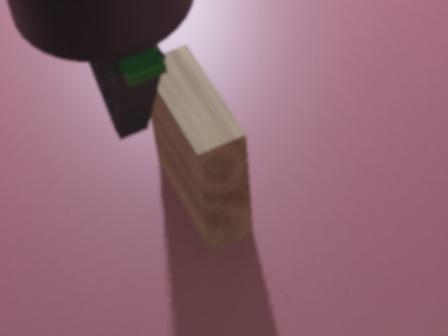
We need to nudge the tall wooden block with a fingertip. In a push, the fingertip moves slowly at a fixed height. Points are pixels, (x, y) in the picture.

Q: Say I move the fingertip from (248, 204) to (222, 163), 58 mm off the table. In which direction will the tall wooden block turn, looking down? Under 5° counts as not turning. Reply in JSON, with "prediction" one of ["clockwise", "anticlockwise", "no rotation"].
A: {"prediction": "no rotation"}
